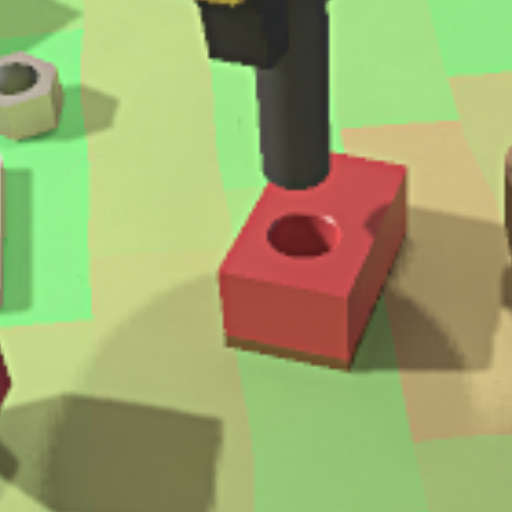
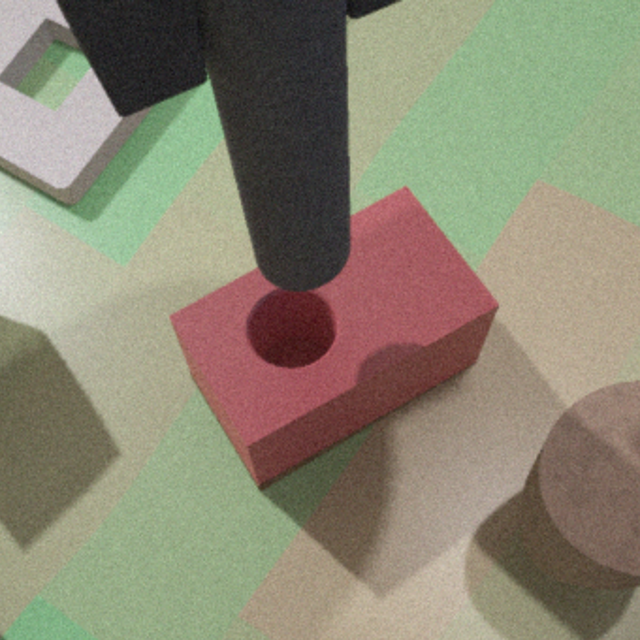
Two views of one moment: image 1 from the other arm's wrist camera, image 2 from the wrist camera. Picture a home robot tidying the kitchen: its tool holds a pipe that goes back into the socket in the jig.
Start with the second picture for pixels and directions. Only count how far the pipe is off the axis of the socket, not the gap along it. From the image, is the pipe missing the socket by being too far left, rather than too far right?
No
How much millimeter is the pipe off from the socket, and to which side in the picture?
2.4 mm to the right
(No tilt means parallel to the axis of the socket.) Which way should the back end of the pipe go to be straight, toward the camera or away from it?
Away from the camera, by 4°.
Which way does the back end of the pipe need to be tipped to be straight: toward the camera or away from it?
The back end needs to be tipped away from the camera.
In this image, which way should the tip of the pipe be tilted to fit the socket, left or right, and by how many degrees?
Left, 3 degrees
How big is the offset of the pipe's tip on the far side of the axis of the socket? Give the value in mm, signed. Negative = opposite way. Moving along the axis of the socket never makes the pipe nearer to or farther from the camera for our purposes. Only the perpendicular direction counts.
3.7
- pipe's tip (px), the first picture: (296, 167)
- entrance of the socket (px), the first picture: (304, 234)
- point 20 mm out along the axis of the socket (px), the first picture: (299, 154)
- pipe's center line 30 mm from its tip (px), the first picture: (290, 41)
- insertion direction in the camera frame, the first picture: [-0.05, 0.63, 0.77]
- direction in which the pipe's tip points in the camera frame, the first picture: [-0.07, 0.56, 0.82]
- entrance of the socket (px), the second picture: (292, 326)
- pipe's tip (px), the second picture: (302, 247)
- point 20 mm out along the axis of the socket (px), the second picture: (284, 240)
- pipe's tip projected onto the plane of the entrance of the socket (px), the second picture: (305, 305)
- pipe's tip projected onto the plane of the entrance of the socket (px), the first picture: (299, 221)
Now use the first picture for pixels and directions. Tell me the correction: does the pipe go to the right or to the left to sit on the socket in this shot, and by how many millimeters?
To the right, 0.8 millimeters
